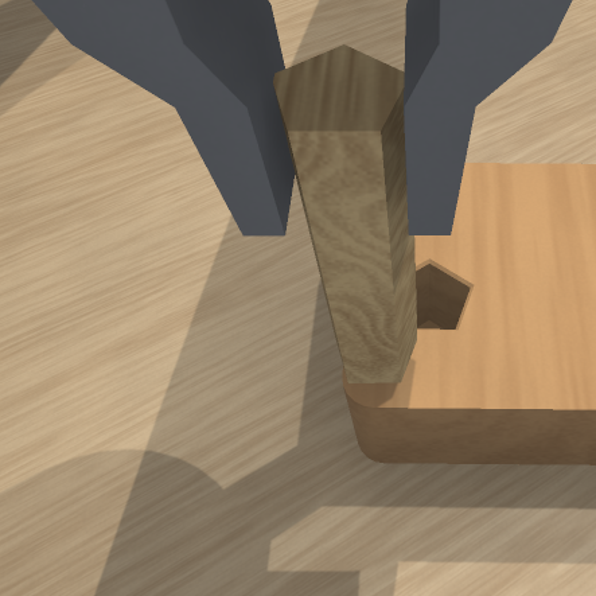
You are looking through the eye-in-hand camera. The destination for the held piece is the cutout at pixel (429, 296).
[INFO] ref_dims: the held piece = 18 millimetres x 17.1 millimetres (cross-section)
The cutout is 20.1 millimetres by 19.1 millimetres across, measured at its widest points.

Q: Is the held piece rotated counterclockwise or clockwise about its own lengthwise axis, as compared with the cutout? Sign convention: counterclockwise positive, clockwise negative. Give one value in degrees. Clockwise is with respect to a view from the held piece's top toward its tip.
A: +1
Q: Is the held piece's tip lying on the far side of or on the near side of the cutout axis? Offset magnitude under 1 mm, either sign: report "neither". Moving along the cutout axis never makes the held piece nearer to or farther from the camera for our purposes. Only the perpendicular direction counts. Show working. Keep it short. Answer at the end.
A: Tip at [376, 351], cutout at [429, 296]
Gap along the axis ≈ 4.5 mm
Pushed straight in, it lands at [377, 361]
Its miss has a component of 60.8 px to the near side
Scale that way ≈ 3.7 px/mm
Offset = 60.8 / 3.7 = 16.4 mm
Answer: Near side
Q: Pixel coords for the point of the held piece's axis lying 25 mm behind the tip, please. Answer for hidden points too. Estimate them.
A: [366, 285]
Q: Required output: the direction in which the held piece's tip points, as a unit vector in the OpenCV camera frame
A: [0.00, 0.55, 0.83]
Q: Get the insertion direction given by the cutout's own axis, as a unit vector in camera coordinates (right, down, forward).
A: [0.00, 0.55, 0.83]
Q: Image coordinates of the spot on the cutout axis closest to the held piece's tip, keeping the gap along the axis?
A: [429, 286]
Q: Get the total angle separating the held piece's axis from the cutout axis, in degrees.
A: 0
